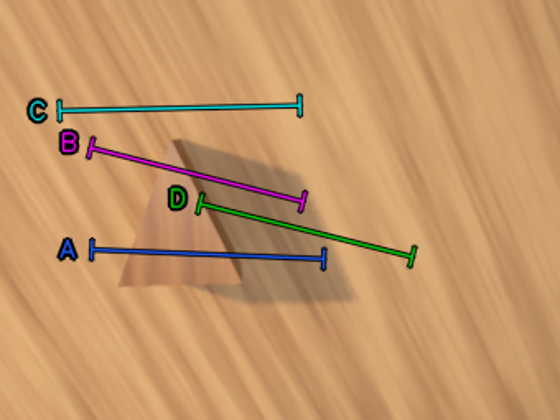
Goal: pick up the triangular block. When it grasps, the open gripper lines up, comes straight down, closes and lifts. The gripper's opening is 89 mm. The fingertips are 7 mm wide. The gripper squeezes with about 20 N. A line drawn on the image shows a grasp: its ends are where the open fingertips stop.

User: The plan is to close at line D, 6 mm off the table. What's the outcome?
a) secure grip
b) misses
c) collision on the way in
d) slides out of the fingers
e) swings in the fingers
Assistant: c
